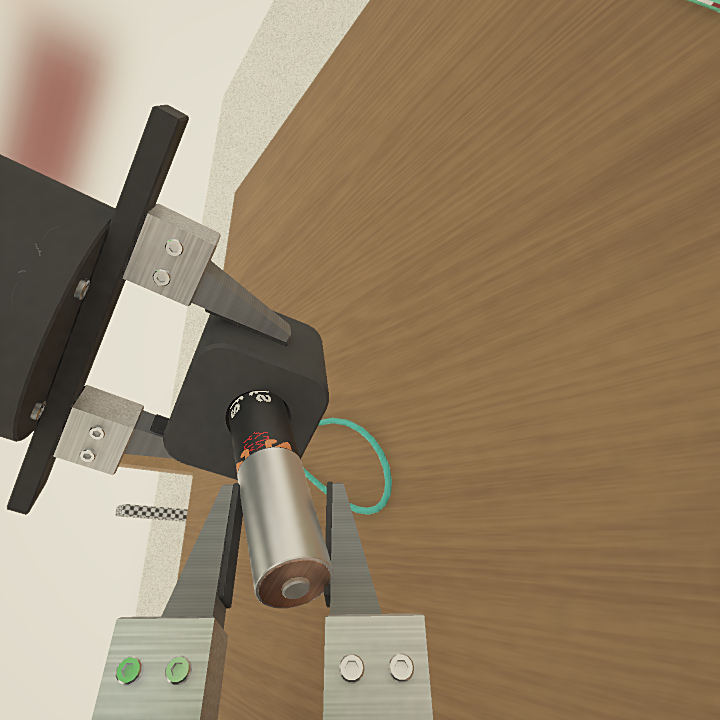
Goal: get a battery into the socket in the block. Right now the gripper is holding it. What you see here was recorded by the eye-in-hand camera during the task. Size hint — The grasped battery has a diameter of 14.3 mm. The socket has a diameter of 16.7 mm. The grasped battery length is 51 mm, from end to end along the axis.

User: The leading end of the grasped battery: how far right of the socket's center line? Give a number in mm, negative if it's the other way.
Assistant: 0
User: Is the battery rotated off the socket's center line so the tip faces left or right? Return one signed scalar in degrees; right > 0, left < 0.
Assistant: -11
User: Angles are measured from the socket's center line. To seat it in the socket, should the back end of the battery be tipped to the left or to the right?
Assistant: left
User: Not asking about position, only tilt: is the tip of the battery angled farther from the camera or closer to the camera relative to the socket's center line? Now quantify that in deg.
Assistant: closer, 6 degrees
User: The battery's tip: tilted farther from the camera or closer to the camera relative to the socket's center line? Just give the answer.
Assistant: closer
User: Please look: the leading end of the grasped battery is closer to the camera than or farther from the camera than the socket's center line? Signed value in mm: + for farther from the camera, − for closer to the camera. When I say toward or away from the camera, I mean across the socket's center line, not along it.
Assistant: -3
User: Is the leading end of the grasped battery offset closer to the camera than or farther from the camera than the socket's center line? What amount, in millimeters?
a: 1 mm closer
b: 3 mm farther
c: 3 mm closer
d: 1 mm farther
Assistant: c
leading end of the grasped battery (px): x=257, y=413
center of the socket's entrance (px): x=258, y=419
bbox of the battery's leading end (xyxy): [228, 390, 285, 435]
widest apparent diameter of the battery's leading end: 58 px
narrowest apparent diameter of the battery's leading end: 44 px
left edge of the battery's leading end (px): x=228, y=414
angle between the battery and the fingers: 23 degrees
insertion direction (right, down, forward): [-0.10, -0.43, 0.90]
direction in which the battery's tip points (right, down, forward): [-0.27, -0.53, 0.80]
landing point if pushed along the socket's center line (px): x=257, y=409
